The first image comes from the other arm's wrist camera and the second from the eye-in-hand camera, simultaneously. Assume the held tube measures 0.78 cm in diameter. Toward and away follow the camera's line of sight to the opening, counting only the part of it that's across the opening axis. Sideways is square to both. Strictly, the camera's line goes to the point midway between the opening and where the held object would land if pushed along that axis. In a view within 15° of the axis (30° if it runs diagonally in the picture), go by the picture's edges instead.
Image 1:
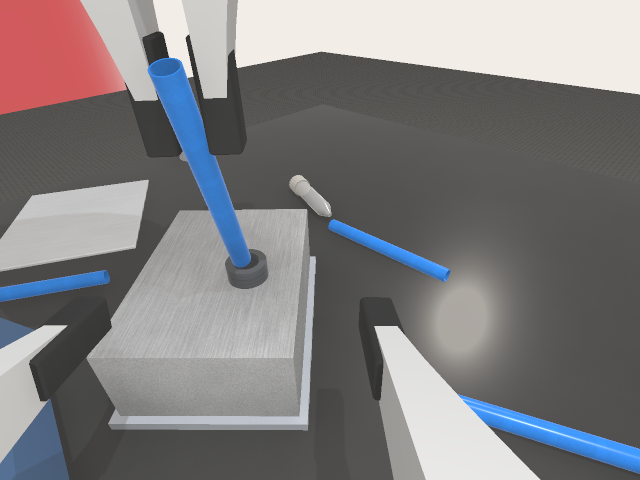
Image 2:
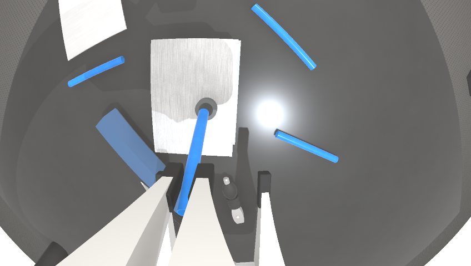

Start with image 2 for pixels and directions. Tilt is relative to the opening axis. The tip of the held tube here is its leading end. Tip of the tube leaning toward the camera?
Yes
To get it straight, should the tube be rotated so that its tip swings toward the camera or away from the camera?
Away from the camera
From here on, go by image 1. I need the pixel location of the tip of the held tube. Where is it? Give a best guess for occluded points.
(241, 259)
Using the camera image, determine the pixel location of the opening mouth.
(245, 261)
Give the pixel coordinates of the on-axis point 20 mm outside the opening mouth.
(238, 220)
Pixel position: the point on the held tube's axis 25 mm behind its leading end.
(226, 222)
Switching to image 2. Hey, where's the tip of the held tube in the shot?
(203, 112)
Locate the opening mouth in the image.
(205, 109)
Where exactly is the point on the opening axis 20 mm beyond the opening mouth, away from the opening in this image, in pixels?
(202, 116)
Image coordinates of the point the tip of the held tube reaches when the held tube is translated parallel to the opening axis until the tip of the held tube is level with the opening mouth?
(204, 111)
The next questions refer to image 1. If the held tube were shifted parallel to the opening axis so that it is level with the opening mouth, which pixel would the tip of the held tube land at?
(242, 263)
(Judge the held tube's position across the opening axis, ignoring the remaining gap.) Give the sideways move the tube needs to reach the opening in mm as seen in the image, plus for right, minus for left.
+1.6 mm
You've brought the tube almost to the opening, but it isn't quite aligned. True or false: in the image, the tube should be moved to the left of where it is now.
False
